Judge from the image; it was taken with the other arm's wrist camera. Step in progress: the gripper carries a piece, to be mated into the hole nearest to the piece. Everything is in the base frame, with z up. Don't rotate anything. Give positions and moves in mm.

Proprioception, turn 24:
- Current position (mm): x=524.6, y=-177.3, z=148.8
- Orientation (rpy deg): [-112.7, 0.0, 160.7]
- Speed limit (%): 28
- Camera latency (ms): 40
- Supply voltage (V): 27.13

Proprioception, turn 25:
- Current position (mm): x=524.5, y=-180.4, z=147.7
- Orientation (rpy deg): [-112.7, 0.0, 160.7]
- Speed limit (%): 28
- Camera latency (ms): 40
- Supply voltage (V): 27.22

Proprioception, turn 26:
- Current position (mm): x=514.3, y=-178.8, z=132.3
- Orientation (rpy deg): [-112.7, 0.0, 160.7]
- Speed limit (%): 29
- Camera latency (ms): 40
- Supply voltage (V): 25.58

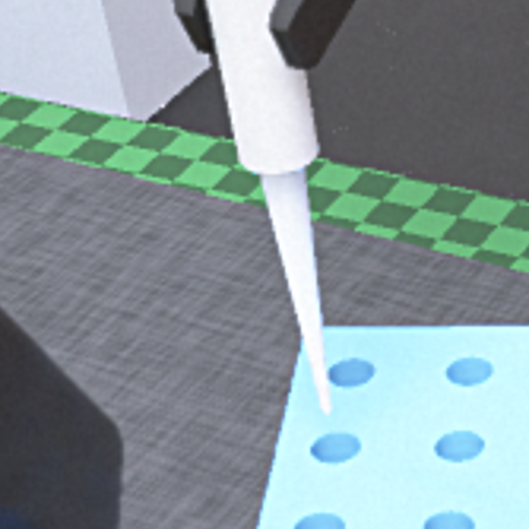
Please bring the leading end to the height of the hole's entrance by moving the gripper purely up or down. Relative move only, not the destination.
x=0.0, y=0.0, z=-8.1
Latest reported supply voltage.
25.58 V
